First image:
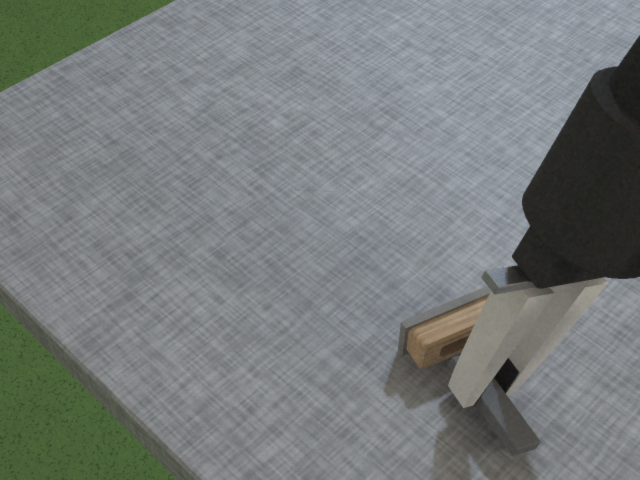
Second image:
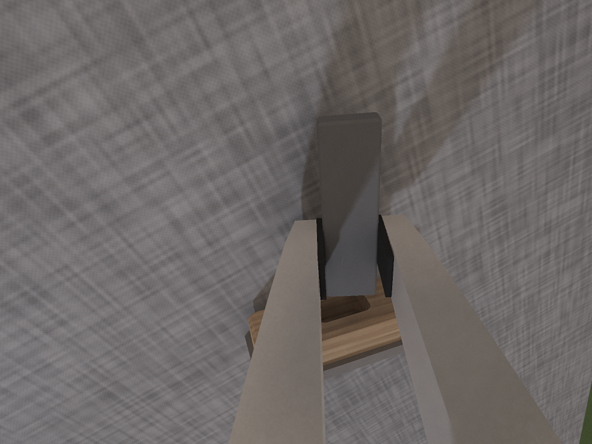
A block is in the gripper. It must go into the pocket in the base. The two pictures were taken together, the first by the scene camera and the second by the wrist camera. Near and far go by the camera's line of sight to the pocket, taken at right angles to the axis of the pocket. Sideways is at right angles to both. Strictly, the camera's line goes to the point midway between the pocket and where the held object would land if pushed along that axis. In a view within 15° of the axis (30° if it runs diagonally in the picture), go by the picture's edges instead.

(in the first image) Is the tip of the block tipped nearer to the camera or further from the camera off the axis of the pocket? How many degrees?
nearer, 2°
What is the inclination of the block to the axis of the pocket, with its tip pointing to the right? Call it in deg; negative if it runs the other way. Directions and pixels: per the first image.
1
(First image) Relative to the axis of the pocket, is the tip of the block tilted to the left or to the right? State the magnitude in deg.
right, 1°
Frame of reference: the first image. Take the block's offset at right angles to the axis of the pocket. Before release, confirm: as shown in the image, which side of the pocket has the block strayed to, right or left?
Left
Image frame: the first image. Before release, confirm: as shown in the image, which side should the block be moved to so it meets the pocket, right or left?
Right
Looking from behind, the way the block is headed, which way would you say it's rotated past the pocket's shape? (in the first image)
Clockwise.
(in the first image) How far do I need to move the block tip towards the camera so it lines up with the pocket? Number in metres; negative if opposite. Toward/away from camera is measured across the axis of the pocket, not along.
-0.0035
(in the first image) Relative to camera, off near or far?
Near
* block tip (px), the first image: (461, 357)
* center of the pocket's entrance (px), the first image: (456, 346)
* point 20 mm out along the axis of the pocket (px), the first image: (474, 370)
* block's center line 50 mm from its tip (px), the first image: (508, 424)
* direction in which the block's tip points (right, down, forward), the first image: [-0.45, -0.68, 0.58]
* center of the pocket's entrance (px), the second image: (341, 306)
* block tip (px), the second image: (350, 290)
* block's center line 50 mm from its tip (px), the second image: (348, 172)
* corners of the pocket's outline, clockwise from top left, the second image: (310, 304), (360, 289), (372, 308), (320, 324)
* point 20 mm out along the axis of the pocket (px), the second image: (340, 268)
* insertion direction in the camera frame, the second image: [0.07, 0.83, 0.56]
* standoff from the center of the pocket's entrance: 0.0100 m
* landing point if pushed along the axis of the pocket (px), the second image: (350, 308)
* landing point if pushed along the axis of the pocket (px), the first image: (452, 345)
